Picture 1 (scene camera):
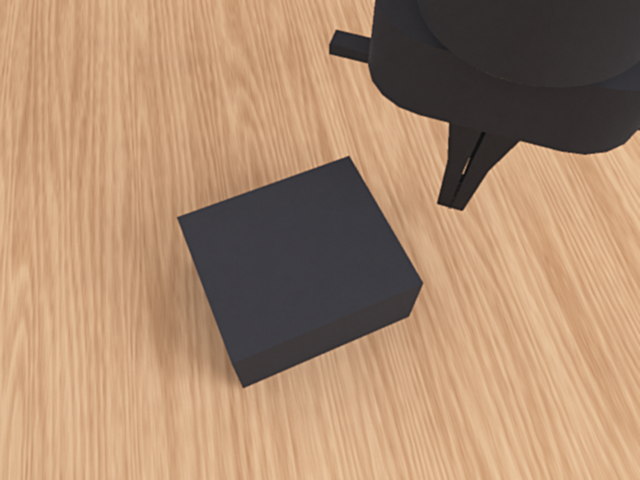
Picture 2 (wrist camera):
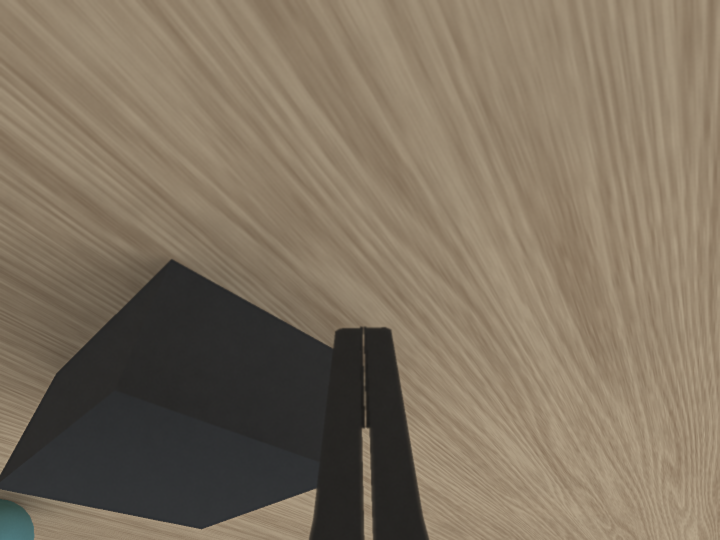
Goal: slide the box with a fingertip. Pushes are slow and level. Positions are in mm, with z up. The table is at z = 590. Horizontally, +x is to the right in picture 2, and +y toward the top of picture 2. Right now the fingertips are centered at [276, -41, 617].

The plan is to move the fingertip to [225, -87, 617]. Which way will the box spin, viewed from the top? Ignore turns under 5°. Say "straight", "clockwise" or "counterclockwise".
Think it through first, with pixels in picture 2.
The push goes from [363, 333] to [208, 418].
In picture 2, it goes mostly left.
The center of mass is at [189, 418]. Projected to the push's height, it's at [184, 435].
The push's line passes through the center of mass.
Pushing left, through the center of mass, slides it with almost no turn.
Answer: straight

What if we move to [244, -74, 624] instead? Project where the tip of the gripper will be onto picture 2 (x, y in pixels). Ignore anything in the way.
[254, 420]

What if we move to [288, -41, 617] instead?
[410, 332]

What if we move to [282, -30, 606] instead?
[389, 269]
